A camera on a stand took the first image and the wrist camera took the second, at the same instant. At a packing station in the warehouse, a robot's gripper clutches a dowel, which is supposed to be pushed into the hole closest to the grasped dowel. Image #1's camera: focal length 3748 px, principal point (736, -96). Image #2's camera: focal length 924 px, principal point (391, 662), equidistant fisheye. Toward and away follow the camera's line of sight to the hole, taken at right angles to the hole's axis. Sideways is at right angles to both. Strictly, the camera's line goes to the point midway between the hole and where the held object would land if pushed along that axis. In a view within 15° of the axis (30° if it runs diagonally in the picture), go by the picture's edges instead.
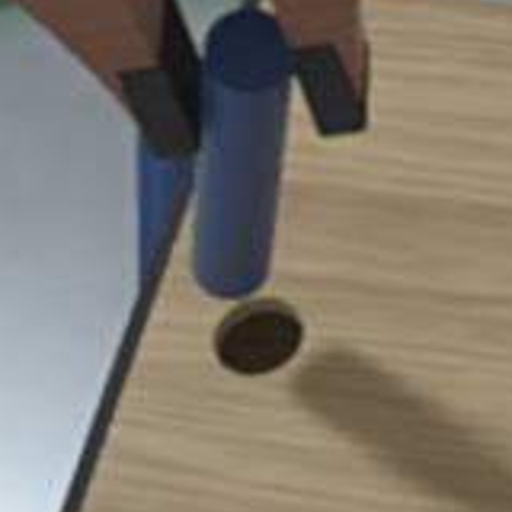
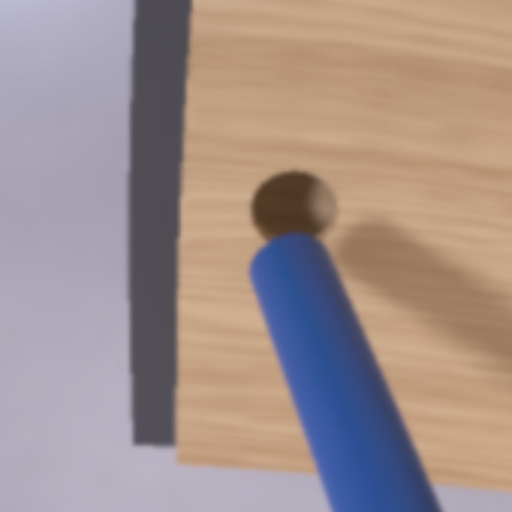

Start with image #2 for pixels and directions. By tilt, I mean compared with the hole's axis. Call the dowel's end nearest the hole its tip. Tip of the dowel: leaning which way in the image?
Left
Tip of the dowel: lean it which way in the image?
Right
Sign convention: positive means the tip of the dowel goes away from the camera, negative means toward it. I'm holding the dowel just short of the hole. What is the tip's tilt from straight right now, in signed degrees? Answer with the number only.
-12
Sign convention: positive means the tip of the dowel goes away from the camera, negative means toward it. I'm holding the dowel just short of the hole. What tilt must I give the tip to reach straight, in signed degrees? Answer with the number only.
12
